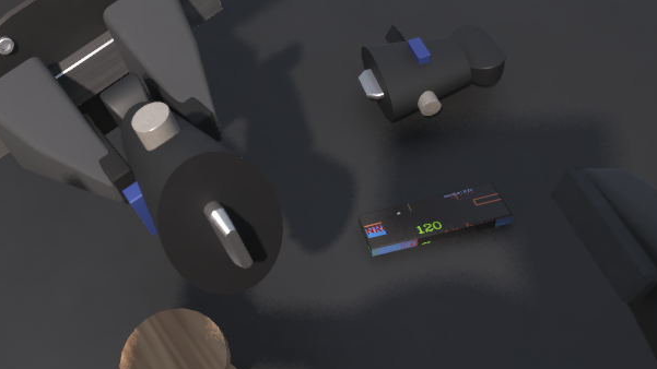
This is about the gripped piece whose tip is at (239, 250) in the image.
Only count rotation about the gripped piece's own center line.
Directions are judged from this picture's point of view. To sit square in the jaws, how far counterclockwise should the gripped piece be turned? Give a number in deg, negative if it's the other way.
-2
